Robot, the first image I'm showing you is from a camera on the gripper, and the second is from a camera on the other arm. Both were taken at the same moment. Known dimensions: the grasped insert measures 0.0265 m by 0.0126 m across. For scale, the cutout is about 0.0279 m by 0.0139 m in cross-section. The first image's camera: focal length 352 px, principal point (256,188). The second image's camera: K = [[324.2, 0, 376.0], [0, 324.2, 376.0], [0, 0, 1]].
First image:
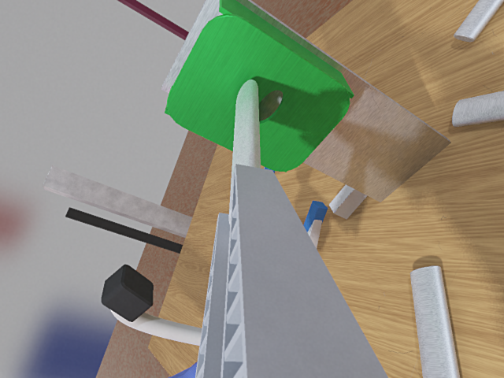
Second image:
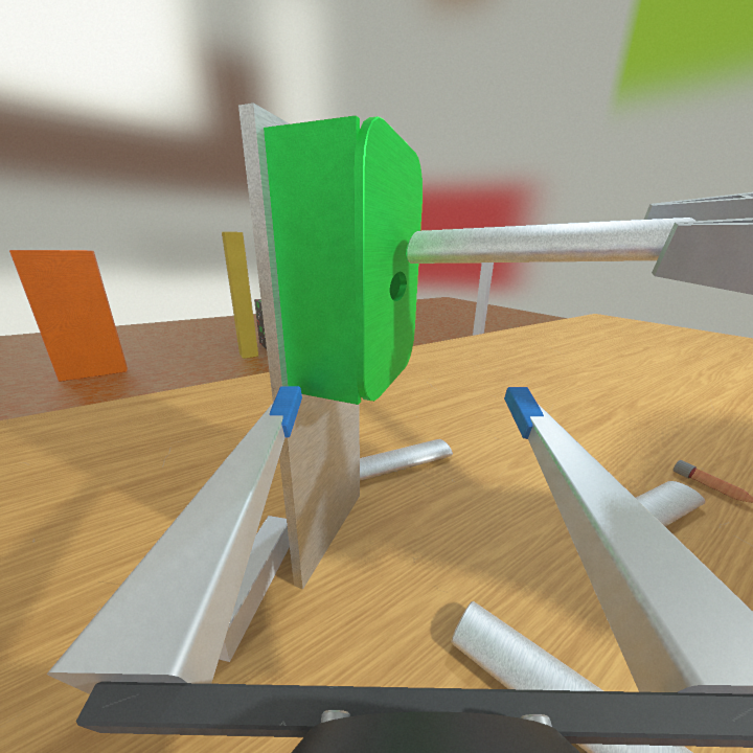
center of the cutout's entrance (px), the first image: (268,107)
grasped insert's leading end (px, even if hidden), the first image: (247,98)
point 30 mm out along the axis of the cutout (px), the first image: (273,131)
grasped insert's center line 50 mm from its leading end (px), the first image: (246,144)
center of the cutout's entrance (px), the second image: (398,286)
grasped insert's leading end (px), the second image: (414,247)
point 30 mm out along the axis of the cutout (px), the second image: (460,289)
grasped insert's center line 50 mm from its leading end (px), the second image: (531,243)
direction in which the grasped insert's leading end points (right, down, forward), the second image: [-0.92, -0.12, 0.38]
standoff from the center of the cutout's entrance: 6.5 mm
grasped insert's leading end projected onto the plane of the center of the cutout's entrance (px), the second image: (400,246)
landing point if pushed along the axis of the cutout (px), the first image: (246,93)
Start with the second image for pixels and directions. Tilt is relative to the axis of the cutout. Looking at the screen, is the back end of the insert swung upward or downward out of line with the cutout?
upward
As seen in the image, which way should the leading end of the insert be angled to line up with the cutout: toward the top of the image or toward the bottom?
top
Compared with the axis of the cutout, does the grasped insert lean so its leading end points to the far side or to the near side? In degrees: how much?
far side, 2°
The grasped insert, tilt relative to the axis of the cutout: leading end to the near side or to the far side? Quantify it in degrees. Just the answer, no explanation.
far side, 2°
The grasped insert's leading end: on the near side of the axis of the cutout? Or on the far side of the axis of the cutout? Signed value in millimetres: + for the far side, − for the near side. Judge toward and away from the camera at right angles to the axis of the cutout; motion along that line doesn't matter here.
-0.1
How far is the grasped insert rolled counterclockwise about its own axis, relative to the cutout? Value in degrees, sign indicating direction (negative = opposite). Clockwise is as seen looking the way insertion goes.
+16
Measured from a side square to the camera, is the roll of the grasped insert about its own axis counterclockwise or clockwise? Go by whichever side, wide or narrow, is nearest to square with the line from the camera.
counterclockwise
